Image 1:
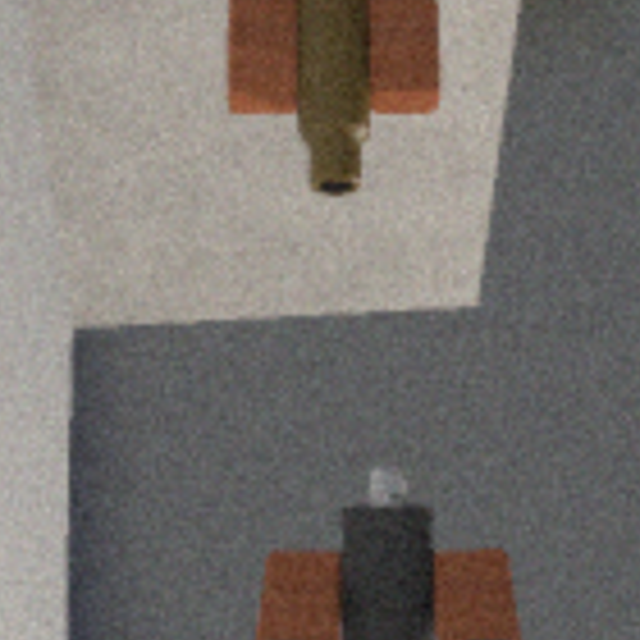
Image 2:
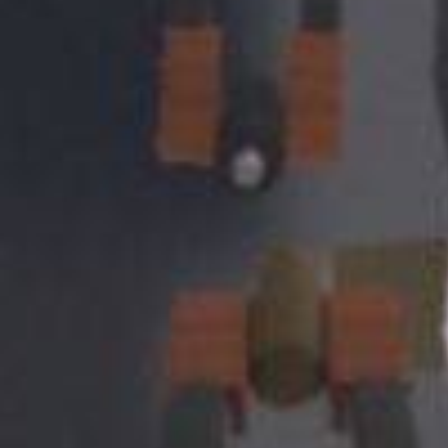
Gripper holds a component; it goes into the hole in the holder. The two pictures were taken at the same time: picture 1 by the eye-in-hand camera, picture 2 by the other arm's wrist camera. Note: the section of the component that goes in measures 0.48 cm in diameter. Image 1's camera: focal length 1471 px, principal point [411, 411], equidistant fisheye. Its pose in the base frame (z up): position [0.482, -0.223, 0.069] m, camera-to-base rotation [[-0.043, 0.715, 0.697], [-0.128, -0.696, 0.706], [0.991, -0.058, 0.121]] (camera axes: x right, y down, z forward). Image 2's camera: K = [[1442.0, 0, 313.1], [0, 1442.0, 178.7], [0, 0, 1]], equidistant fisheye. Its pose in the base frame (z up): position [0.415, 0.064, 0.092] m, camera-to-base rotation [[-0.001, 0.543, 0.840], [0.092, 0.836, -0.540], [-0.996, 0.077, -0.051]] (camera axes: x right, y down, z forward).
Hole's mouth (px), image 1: [335, 187]
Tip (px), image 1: [386, 470]
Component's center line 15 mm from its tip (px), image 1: [387, 575]
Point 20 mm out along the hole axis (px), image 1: [338, 316]
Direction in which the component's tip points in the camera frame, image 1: [-0.01, -0.98, 0.20]
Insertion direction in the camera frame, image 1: [-0.03, -0.97, 0.22]
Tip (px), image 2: [247, 174]
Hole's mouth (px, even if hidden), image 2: [285, 264]
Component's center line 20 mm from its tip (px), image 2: [251, 134]
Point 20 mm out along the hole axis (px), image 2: [284, 208]
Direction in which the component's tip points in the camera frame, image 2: [0.01, 0.39, -0.92]
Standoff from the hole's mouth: 42.0 mm
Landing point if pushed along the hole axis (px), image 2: [243, 284]
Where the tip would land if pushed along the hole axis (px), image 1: [378, 195]
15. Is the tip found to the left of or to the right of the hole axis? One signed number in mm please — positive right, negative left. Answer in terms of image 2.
-6.4
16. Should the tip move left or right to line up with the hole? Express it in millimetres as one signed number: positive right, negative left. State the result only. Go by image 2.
6.4
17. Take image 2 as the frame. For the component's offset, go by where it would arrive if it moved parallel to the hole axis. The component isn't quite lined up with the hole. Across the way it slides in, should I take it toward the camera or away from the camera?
toward
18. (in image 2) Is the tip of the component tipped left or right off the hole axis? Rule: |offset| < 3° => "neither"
neither
